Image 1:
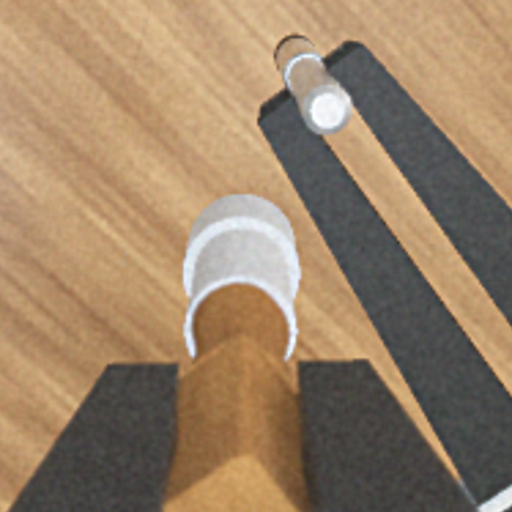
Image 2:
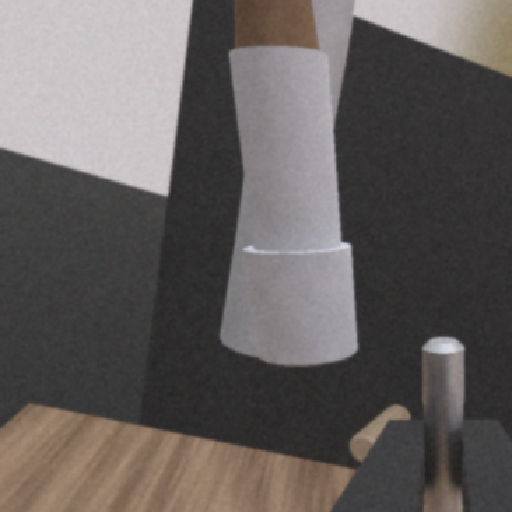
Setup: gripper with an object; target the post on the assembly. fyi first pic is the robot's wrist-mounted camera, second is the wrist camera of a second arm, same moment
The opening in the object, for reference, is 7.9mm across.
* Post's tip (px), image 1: (327, 111)
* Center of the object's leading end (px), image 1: (241, 246)
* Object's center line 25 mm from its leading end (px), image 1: (241, 291)
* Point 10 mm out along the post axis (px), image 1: (333, 120)
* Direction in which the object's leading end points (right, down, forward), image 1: [0.00, -0.32, 0.95]
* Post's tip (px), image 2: (443, 340)
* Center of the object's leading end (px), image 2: (308, 352)
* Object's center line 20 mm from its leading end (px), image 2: (295, 223)
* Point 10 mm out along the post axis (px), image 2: (443, 283)
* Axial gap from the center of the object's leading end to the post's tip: 0 mm
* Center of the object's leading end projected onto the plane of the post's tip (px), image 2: (308, 353)
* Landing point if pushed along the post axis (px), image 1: (241, 245)

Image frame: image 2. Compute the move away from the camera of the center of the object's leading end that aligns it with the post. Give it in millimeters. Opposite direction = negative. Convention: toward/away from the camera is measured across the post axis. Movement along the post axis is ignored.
6

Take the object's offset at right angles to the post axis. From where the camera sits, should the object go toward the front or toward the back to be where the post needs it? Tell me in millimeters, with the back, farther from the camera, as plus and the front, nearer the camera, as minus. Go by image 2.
+6 mm

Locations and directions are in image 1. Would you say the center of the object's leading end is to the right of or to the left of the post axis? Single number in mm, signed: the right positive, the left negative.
-13

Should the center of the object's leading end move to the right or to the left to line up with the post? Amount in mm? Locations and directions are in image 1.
13 mm right

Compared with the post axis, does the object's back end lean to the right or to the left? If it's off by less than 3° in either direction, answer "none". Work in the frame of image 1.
none
